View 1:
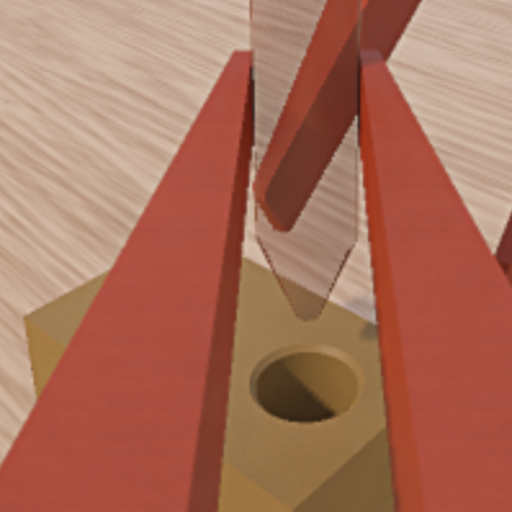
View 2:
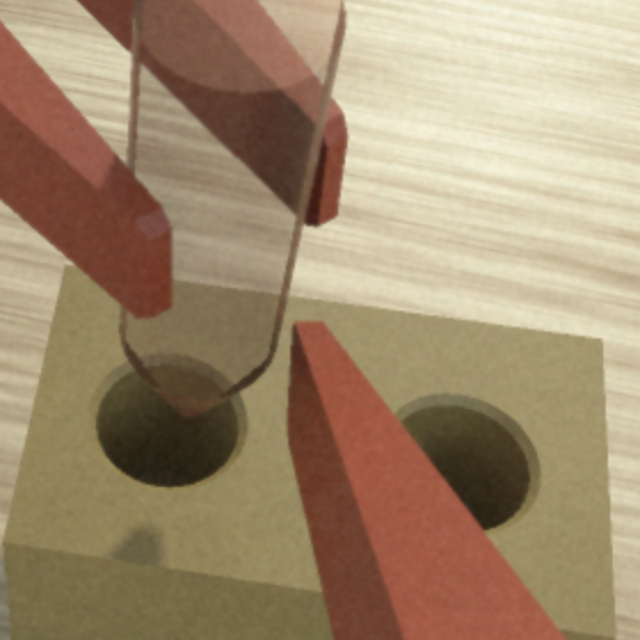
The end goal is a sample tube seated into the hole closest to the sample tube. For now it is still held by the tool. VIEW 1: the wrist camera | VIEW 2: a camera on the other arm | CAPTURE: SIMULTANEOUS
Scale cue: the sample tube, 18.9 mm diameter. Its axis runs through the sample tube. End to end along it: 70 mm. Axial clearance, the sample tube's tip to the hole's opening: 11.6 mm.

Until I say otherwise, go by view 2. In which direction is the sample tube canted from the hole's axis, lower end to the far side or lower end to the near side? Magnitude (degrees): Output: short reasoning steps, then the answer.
Lower end at (189, 400)
50 mm back along its center line: (221, 152)
If it were straight, that would be at (220, 136)
The difference has a component of 16.0 px to the near side
At about 7.45 px/mm, that's 16.0 / 7.45 = 2.1 mm
Its upper end leans asin(2.1 / 50) = 2° that way, so its lower end points to the far side
=> far side, 2 degrees
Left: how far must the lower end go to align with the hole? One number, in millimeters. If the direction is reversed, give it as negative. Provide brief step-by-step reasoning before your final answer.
Lower end at (189, 400), hole at (167, 420)
Gap along the axis ≈ 11.6 mm
Pushed straight in, it lands at (184, 446)
Its miss has a component of 19.3 px right
Scale that way ≈ 7.42 px/mm
Offset = 19.3 / 7.42 = 2.6 mm
=> +2.6
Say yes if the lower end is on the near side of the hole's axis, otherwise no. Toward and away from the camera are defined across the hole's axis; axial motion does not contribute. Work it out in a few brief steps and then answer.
View 2: lower end at (189, 400), hole at (167, 420)
View 1: lower end at (307, 313), hole at (306, 381)
Let g be the gap along the axis, d the offset away from view 2's camera, and s the offset to the right in view 2
s ≈ 2.6 mm
In view 2 it looks 2.7 mm out along the axis: 0.52 g + 0.85 d - 0.01 s = 2.7
In view 1 it looks 11.9 mm out along the axis: 0.77 g - 0.48 d + 0.42 s = 11.9
Solving: g = 11.6 mm, d = -3.9 mm
=> yes
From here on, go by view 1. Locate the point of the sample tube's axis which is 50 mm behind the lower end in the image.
(305, 63)
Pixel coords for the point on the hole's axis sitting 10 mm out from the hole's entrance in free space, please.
(305, 336)
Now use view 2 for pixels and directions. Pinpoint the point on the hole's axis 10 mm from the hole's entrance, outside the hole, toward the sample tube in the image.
(171, 380)
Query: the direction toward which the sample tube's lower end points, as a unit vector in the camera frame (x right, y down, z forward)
[-0.01, 0.55, 0.83]
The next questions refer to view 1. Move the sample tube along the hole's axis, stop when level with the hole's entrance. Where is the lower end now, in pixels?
(309, 364)
